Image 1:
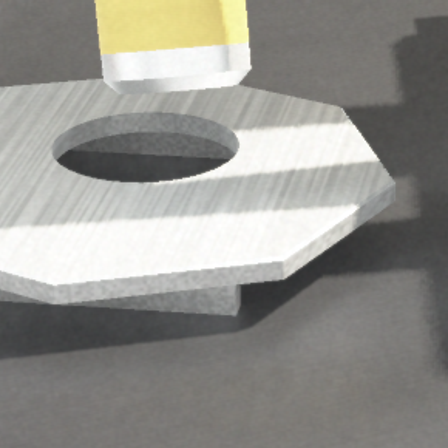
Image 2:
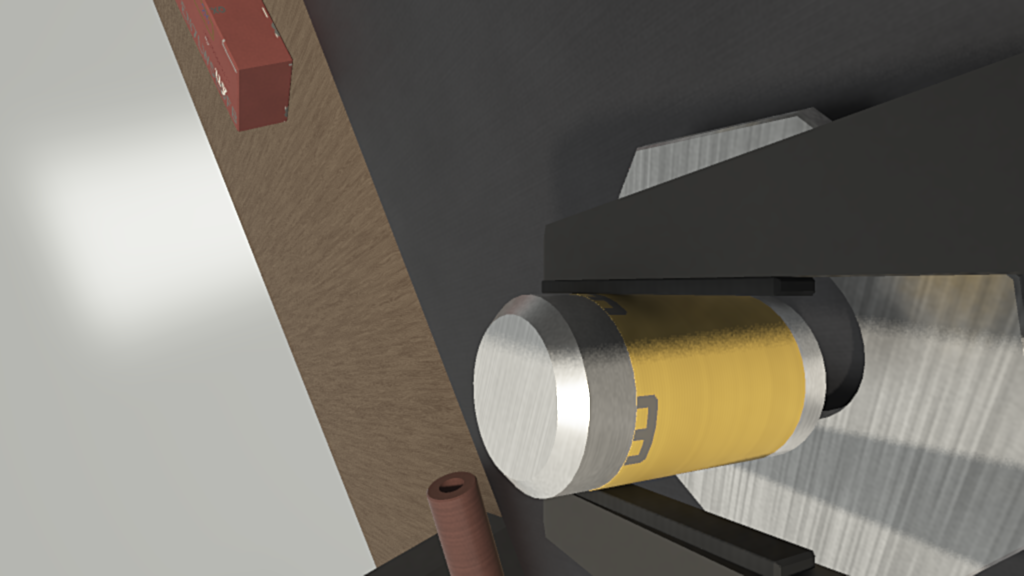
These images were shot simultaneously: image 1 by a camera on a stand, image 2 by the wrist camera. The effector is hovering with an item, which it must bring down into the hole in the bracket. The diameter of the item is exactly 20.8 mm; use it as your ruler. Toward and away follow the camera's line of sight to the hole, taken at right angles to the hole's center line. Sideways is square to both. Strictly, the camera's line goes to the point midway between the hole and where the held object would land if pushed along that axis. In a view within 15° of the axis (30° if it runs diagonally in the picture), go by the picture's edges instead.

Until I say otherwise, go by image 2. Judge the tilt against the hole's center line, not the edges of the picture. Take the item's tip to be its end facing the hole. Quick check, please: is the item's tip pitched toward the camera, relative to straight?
No
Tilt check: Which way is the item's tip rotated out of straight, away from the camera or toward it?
The tip is rotated 10° away from the camera.
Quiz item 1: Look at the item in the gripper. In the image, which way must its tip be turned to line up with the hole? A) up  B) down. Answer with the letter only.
A
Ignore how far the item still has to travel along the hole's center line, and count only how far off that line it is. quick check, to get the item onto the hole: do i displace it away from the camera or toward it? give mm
away from the camera, 3 mm
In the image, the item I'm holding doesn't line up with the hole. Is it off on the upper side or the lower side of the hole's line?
lower
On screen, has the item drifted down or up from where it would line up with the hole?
Down
